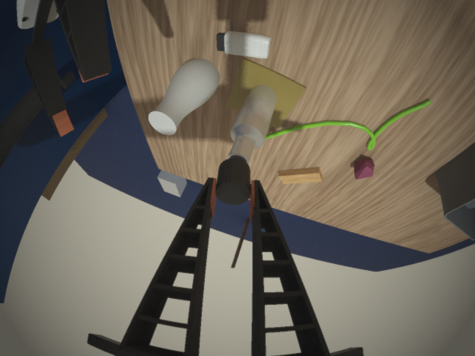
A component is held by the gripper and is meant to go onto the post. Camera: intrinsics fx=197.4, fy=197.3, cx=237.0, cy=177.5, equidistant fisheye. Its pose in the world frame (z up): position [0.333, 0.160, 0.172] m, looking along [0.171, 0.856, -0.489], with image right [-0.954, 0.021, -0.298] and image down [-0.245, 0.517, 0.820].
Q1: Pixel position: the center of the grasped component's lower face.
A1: (234, 170)

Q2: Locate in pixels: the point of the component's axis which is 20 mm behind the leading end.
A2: (233, 190)

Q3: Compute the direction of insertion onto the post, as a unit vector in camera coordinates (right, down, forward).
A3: [0.30, -0.82, 0.49]

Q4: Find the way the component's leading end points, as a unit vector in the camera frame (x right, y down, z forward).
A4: [0.03, -0.71, 0.71]

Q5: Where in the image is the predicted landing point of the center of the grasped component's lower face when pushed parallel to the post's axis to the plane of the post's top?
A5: (238, 160)

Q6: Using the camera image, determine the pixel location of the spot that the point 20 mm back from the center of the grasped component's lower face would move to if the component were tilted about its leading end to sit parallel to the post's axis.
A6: (225, 193)

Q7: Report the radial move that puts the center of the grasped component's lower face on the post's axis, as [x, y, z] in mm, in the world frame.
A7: [0.0, 0.8, 0.0]

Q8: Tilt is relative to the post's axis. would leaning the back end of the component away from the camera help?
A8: yes

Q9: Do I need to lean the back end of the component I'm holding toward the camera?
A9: No.

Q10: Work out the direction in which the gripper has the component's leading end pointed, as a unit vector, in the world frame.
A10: [0.27, 0.24, -0.93]

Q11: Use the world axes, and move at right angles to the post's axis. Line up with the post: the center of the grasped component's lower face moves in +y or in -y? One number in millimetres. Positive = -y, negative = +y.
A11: -0.8

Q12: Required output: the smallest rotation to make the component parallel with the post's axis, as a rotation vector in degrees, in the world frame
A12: [-14, 16, 0]

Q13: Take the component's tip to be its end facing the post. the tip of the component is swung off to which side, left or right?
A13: left

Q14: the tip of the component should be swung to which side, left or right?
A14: right
